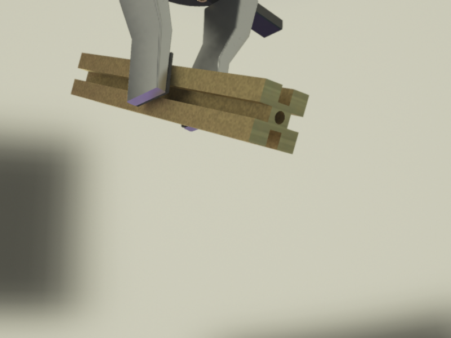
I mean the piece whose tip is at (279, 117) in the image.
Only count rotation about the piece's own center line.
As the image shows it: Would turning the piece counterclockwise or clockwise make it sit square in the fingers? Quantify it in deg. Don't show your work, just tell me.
Clockwise, 7.5°

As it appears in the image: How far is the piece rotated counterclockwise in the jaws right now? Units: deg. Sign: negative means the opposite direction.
+7.5
